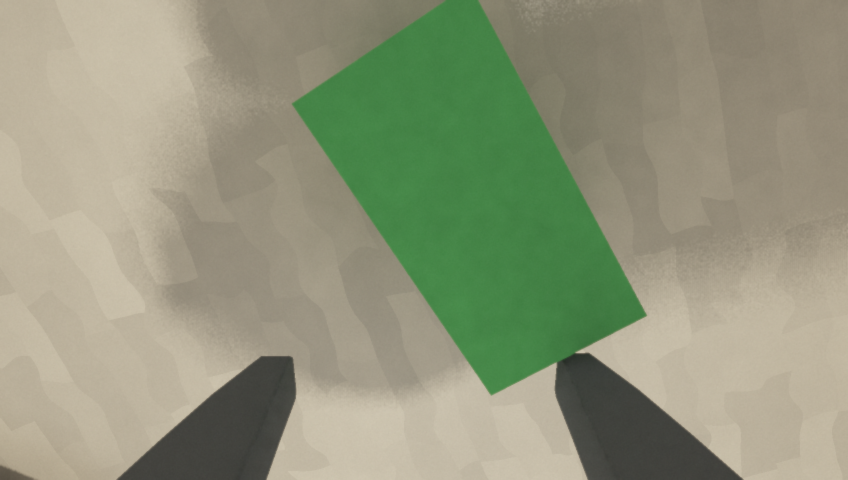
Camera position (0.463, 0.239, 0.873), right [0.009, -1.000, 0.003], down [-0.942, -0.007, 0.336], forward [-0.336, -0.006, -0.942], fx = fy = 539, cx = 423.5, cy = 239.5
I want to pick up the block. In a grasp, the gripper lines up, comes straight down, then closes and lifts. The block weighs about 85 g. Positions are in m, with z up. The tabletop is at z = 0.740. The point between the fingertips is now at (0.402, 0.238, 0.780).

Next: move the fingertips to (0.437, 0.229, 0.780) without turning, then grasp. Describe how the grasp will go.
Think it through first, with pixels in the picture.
Open fingertips: (327, 206) and (619, 203)
Their height above the table: 0.040 m
Way in: clear.
The fingers overlap it by 0.006 m from their tips.
Width at the pads: 0.038 m
Once gripped, the pads press on it about 20° from head-on.
Weight: about 85 g
Center of mass: (470, 184), 0.000 m horizontally from the middle of where it's gripped
The pads can hold that.
Answer: It's held firmly, and lifts cleanly.
